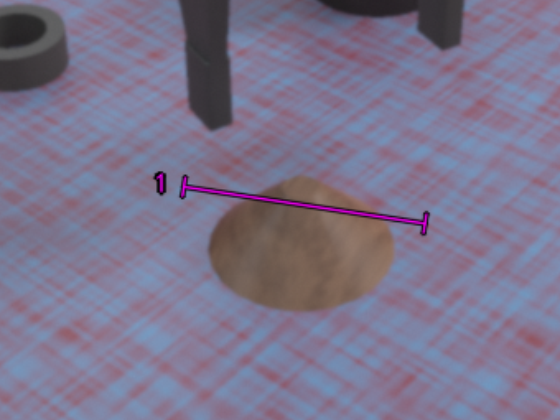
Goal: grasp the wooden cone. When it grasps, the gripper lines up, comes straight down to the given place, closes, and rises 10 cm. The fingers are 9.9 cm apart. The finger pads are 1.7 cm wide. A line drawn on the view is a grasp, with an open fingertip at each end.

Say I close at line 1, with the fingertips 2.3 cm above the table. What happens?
It slips out of the fingers as they lift.
